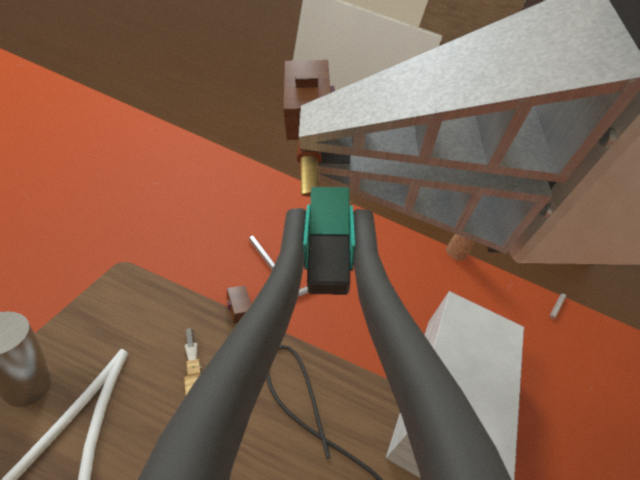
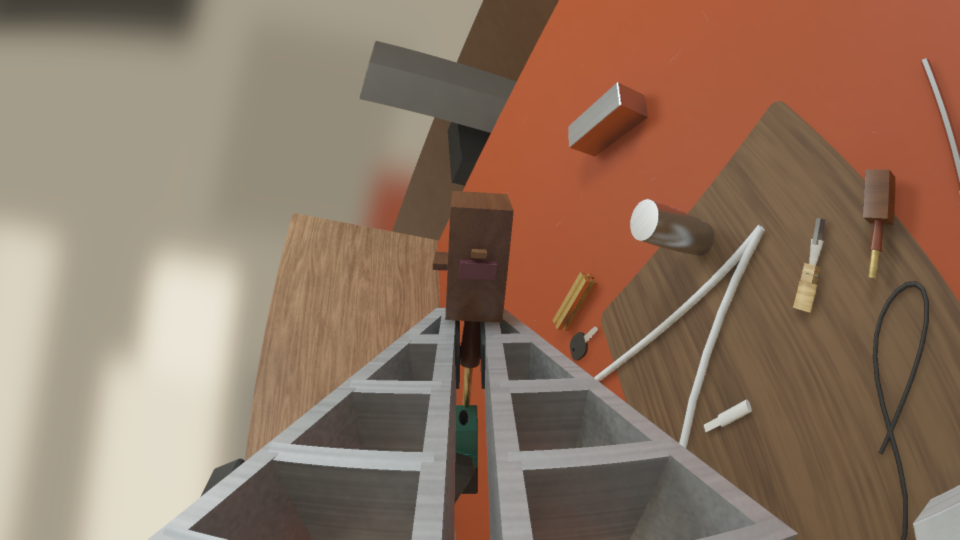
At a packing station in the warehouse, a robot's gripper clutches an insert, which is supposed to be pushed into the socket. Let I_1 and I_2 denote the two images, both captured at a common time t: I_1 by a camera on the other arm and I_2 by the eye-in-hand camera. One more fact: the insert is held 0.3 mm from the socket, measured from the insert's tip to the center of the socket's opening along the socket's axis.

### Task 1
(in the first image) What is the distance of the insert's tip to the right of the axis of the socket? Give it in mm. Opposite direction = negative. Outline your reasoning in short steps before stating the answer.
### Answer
Tip at (310, 194), socket at (330, 194)
Gap along the axis ≈ 0.3 mm
Pushed straight in, it lands at (310, 195)
Its miss has a component of 19.9 px to the left
Scale that way ≈ 3.46 px/mm
Offset = 19.9 / 3.46 = 5.8 mm
=> -5.8
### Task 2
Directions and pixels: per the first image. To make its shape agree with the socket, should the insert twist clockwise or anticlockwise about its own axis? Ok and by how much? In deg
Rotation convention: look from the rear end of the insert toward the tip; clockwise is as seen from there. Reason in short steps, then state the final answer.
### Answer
Across its tip, its midline runs from (301, 194) to (319, 194)
Matched to the socket, that would run from (301, 194) to (319, 194)
So it's rolled about 0°
=> 0°
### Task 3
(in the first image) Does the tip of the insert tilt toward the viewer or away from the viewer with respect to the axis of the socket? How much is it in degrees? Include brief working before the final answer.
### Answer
Tip at (310, 194)
50 mm back along its center line: (307, 88)
If it were straight, that would be at (315, 80)
The difference has a component of 8.2 px away from the viewer
At about 2.35 px/mm, that's 8.2 / 2.35 = 3.5 mm
Its rear end leans asin(3.5 / 50) = 4° that way, so its tip points toward the viewer
=> toward, 4°
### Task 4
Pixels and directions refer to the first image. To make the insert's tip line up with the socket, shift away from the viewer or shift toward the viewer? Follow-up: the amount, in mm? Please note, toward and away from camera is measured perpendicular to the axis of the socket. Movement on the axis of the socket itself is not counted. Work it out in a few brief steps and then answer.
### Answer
The first image: tip at (310, 194), socket at (330, 194)
The second image: tip at (466, 402), socket at (463, 417)
Let g be the gap along the axis, d the offset away from the first image's camera, and s the offset to the right in the first image
s ≈ -5.8 mm
In the first image it looks -0.2 mm out along the axis: 0.8 g - 0.6 d - 0.02 s = -0.2
In the second image it looks 0.8 mm across the axis (right is positive): 1.0 d + 0.01 s = 0.8
Solving: g = 0.2 mm, d = 0.9 mm
=> toward, 0.9 mm
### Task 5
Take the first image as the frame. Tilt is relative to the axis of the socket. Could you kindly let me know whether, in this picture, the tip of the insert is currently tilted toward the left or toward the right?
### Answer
The tip is tilted toward the right.
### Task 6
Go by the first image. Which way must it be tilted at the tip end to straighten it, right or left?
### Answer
left
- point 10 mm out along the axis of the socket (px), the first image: (330, 167)
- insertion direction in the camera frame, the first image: [-0.03, 0.86, -0.50]
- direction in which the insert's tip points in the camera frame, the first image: [0.03, 0.83, -0.56]
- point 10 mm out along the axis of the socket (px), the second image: (463, 390)
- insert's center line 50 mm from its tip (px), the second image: (478, 229)
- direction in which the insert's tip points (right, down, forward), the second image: [-0.07, 0.92, 0.39]
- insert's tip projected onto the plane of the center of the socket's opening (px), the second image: (466, 402)
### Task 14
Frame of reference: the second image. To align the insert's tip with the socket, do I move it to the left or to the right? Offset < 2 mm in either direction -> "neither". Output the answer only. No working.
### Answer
neither
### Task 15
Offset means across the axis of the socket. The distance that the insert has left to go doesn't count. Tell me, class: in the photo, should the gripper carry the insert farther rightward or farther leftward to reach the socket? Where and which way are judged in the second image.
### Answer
It should carry it farther leftward.
